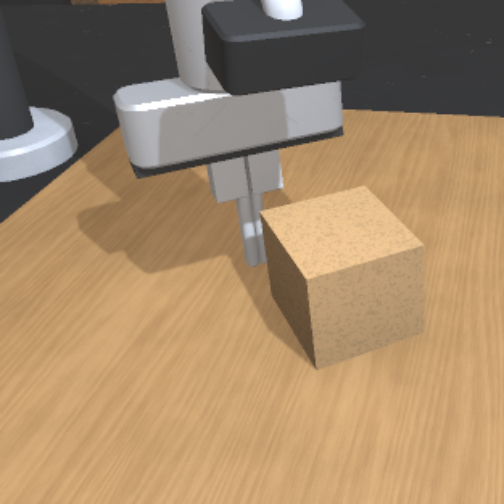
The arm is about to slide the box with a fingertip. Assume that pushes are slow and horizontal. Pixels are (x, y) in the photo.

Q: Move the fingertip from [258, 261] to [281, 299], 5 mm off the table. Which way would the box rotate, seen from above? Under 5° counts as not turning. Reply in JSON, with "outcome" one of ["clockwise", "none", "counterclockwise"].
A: {"outcome": "counterclockwise"}
